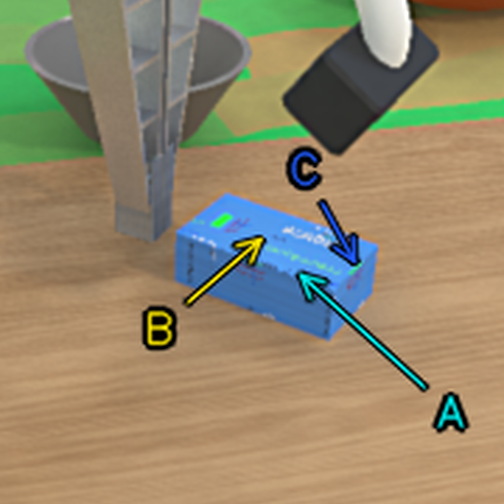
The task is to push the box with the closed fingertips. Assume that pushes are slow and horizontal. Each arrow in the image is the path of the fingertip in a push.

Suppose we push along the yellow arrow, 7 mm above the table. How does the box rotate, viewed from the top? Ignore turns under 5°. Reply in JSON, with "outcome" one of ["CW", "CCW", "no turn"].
{"outcome": "CW"}
